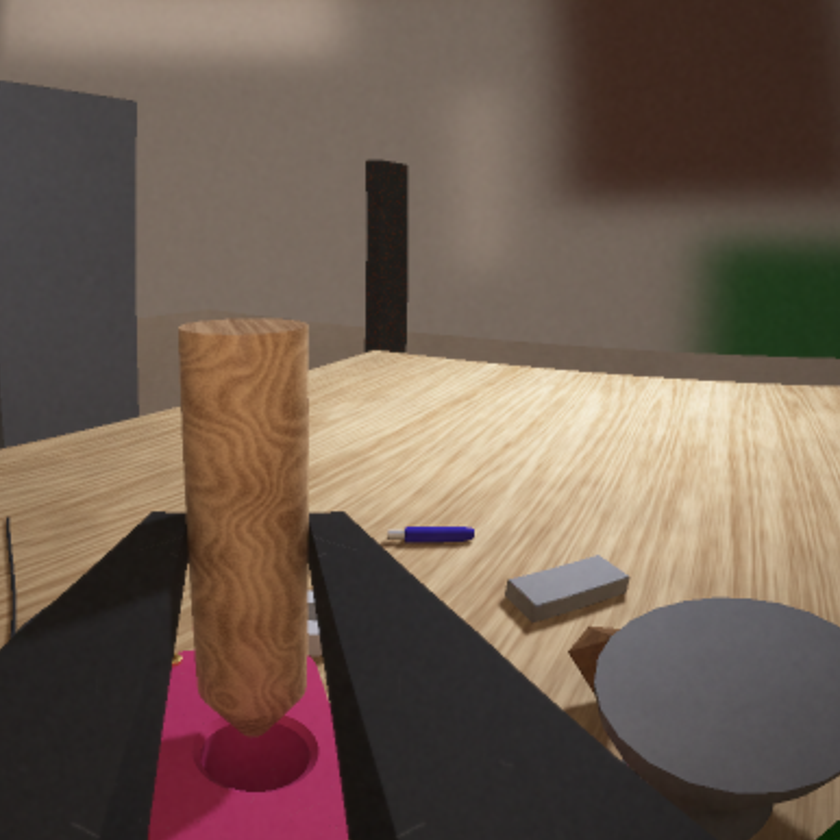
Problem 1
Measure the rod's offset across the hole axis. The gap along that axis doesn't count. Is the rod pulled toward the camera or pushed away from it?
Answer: pushed

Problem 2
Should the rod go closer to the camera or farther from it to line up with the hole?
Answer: Closer

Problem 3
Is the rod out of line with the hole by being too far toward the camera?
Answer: No

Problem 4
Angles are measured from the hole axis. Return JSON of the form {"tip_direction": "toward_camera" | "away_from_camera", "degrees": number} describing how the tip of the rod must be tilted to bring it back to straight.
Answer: {"tip_direction": "away_from_camera", "degrees": 2}

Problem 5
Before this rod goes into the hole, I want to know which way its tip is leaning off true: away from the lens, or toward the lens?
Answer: Toward the lens

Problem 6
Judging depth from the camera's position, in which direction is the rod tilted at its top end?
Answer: Away from the camera's position
